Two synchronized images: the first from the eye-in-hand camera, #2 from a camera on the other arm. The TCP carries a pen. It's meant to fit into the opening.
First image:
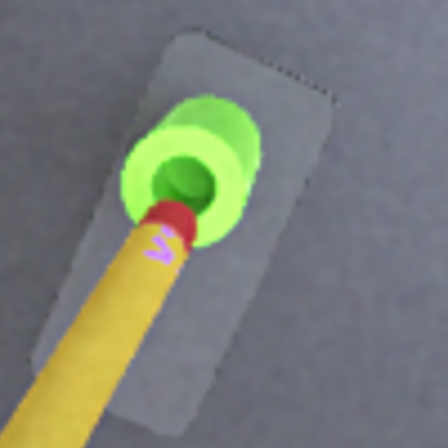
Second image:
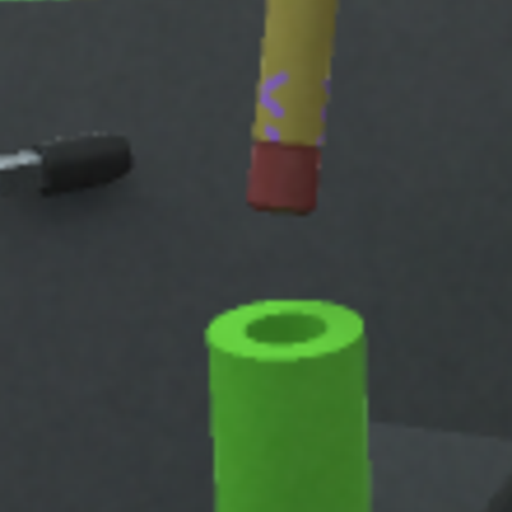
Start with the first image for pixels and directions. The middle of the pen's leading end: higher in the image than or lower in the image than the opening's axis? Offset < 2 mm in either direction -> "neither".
Lower
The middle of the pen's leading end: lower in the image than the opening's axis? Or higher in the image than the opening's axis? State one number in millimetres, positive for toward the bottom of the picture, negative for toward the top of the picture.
3
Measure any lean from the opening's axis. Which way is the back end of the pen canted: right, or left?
It's canted left.
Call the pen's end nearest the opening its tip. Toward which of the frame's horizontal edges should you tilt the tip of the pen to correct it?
Toward the bottom edge
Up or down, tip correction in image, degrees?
Down 14.9°
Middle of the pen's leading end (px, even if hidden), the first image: (172, 223)
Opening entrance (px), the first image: (184, 187)
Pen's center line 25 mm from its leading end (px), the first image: (128, 297)
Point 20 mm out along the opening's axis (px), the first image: (169, 210)
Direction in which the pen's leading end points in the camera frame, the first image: [0.15, -0.49, 0.86]
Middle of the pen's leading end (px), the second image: (280, 211)
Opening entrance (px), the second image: (285, 328)
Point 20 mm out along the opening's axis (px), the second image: (279, 194)
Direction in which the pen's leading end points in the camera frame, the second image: [-0.10, 0.99, -0.07]
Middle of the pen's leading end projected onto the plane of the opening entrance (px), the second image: (285, 320)
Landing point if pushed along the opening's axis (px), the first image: (184, 203)
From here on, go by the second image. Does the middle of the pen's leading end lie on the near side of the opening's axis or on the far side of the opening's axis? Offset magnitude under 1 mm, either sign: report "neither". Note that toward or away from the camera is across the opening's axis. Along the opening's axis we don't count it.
Far side
